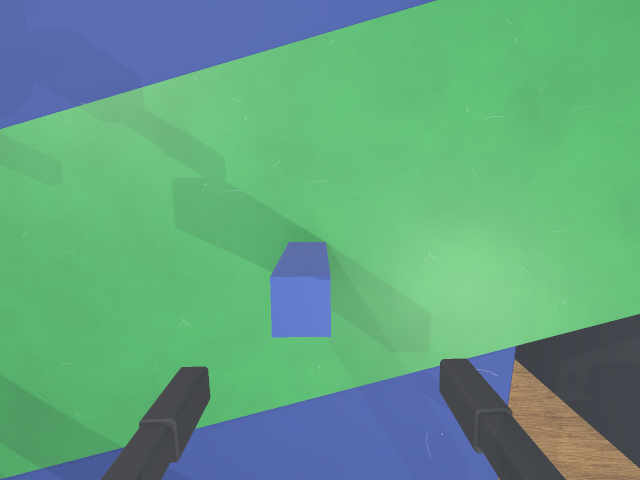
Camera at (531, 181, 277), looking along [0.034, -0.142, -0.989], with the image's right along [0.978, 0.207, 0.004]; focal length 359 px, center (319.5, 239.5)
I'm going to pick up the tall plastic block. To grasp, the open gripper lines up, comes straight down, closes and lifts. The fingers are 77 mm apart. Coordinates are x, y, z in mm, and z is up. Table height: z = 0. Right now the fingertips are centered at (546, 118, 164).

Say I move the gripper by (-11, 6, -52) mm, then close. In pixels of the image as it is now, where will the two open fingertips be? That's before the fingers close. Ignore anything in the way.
(221, 307) and (383, 302)

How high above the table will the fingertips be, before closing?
112 mm

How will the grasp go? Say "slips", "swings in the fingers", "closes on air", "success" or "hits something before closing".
closes on air
